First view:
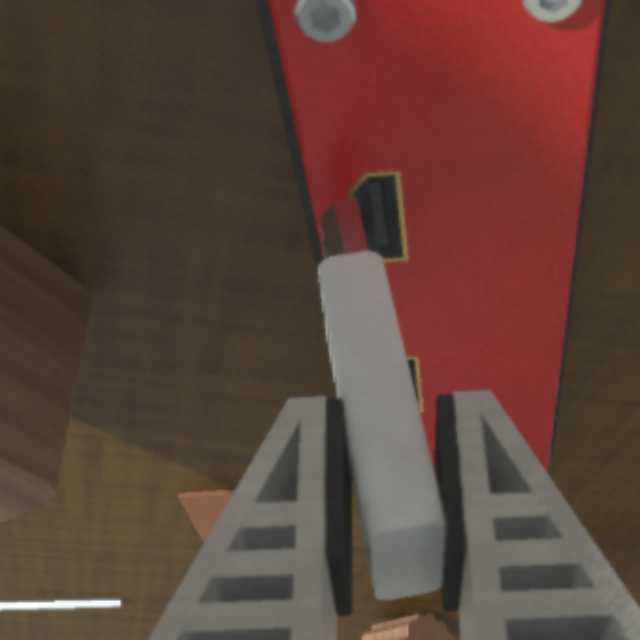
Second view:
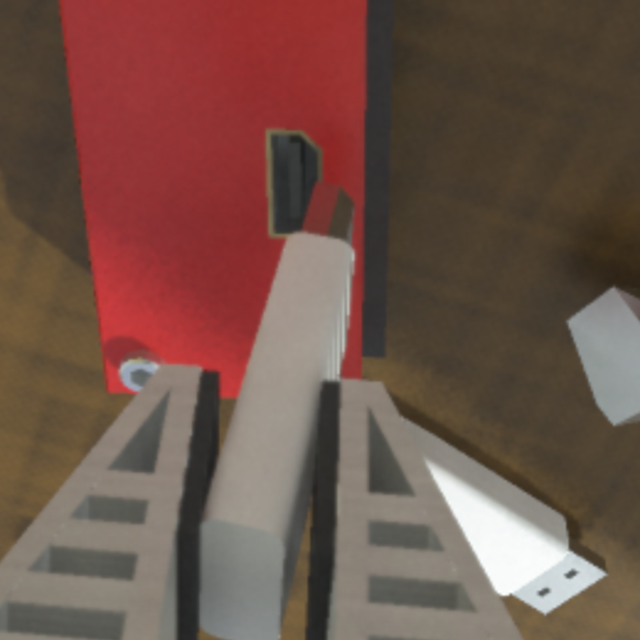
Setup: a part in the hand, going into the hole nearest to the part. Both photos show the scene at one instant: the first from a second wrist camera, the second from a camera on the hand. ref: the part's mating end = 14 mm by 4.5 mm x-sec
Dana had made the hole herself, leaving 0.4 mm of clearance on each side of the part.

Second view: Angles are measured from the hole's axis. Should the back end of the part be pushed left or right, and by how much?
Right, 9°
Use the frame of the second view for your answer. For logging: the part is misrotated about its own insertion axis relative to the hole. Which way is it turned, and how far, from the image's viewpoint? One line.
clockwise 4 degrees
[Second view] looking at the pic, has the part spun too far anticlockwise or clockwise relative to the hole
clockwise
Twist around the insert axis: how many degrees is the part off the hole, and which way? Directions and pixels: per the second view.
4°, clockwise
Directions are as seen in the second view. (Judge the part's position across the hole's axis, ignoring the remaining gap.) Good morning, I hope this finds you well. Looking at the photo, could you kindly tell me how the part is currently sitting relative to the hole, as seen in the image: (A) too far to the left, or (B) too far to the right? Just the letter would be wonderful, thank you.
B
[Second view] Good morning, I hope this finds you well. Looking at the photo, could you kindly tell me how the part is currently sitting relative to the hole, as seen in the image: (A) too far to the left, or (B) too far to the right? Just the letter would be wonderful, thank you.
B
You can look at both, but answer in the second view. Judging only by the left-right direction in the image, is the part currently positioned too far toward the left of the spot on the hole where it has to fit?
No
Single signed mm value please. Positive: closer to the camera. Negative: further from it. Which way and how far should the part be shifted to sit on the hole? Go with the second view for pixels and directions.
1.7
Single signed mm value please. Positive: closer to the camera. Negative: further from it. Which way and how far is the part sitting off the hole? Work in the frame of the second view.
-1.7
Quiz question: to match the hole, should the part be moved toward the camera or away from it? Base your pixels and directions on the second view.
Toward it
